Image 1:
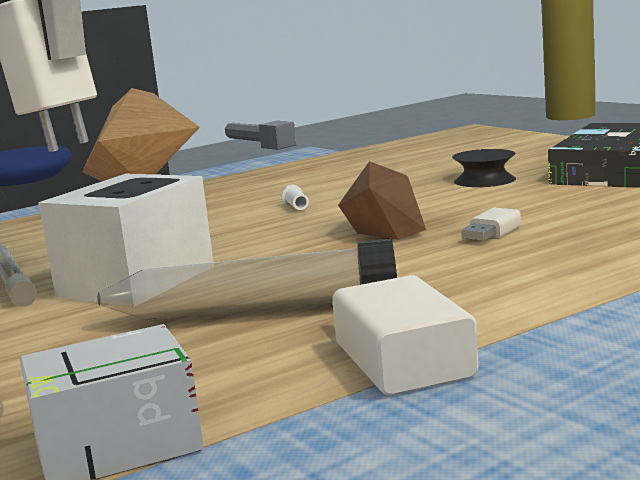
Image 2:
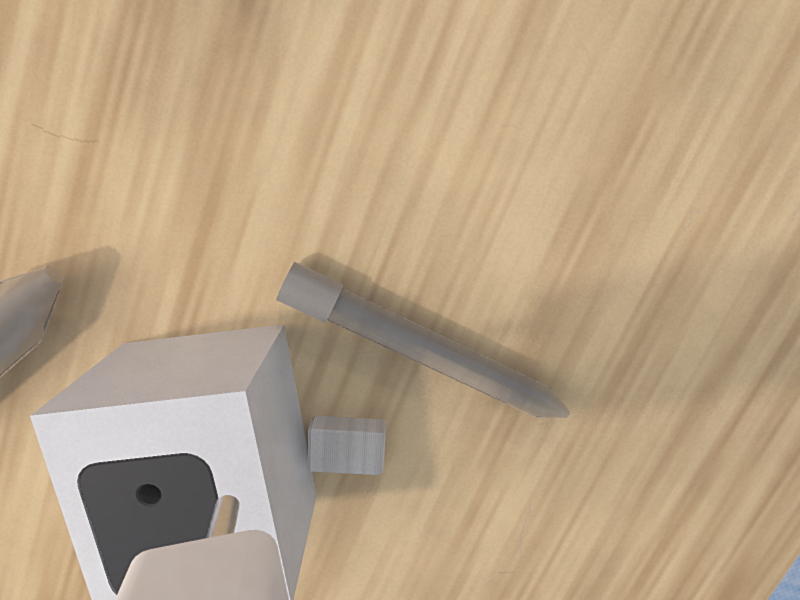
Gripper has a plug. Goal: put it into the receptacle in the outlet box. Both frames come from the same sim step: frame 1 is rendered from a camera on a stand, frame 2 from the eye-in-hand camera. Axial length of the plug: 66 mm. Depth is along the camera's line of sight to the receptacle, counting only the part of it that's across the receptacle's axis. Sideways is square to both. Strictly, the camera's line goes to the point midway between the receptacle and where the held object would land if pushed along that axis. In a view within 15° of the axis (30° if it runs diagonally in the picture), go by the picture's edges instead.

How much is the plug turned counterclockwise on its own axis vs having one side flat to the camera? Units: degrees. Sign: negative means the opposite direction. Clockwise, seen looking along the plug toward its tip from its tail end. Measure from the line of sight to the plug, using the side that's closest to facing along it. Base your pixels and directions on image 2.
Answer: +20
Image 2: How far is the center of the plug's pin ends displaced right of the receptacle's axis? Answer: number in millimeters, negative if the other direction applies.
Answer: +16
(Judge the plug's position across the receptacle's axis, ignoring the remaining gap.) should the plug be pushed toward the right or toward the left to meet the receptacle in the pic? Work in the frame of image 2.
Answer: toward the left
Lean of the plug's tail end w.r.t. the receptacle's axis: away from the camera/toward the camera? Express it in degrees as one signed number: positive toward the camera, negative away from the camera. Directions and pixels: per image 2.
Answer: +5
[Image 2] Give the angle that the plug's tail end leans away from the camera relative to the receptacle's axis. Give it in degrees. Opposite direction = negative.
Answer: -5
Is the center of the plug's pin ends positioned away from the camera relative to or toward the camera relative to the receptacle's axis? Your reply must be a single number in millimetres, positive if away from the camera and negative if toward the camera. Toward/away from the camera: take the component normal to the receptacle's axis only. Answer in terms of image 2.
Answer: -22
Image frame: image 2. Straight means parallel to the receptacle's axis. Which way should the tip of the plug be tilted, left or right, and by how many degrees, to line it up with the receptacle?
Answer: Right, 7 degrees
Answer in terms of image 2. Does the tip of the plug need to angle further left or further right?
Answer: Further right
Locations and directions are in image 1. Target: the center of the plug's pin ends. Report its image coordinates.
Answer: (69, 146)
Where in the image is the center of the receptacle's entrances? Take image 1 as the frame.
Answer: (132, 187)
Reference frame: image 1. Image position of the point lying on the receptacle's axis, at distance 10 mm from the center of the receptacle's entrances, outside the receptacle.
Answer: (129, 165)
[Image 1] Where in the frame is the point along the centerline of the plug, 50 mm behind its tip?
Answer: (38, 36)
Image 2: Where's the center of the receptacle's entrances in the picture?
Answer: (159, 530)
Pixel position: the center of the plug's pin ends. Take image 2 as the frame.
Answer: (238, 546)
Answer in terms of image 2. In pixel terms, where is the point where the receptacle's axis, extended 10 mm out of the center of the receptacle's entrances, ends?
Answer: (140, 561)
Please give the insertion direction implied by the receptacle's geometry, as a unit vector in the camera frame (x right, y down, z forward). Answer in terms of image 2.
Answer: [0.00, -0.28, 0.96]
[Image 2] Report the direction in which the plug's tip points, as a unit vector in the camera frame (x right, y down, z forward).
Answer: [-0.14, -0.26, 0.96]
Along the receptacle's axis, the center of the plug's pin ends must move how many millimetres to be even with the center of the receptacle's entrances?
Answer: 20 mm
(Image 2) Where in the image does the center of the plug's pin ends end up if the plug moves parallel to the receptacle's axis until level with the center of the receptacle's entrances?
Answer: (262, 484)
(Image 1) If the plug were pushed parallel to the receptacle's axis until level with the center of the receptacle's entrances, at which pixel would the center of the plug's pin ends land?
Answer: (76, 190)
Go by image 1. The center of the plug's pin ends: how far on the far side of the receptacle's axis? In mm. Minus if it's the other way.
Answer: +12
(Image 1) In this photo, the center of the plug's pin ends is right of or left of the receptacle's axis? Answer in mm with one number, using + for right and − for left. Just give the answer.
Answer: -25
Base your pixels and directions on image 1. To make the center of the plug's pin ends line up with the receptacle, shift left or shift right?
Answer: right
